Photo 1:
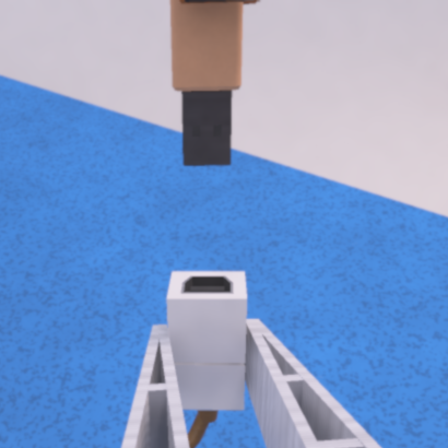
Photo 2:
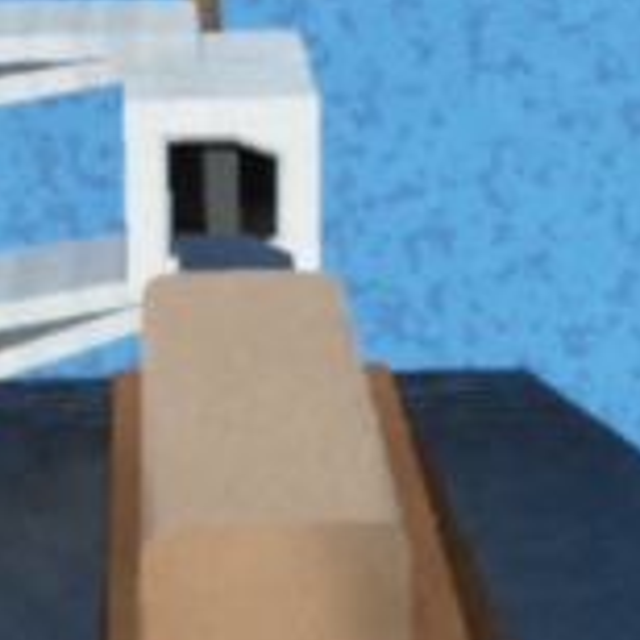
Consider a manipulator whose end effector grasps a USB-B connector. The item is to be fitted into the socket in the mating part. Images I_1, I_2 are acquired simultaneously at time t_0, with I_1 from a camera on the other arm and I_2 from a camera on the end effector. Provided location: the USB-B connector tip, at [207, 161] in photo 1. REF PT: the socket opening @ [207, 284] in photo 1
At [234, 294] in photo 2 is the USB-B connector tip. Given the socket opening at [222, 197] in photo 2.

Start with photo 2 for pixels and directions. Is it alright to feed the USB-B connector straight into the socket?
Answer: Yes. It's lined up and straight, so slide it straight in.
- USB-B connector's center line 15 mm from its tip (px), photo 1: [207, 67]
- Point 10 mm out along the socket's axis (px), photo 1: [207, 233]
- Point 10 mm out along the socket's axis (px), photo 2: [227, 237]
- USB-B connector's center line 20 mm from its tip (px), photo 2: [248, 405]
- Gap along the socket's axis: 22.8 mm
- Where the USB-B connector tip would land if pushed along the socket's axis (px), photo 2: [222, 197]
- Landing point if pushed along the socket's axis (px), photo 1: [207, 284]
